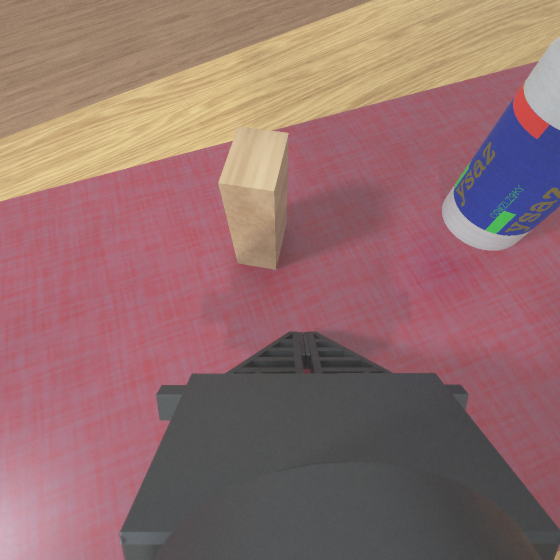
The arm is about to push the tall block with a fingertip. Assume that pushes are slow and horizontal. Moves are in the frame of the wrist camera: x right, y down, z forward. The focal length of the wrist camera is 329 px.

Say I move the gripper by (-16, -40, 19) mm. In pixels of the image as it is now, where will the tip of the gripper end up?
(269, 254)

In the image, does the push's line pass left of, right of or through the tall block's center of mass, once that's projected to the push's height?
Through it

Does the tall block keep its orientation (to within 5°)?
Yes.

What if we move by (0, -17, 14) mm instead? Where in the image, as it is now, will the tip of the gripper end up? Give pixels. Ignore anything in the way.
(300, 300)

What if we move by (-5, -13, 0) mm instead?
(292, 311)
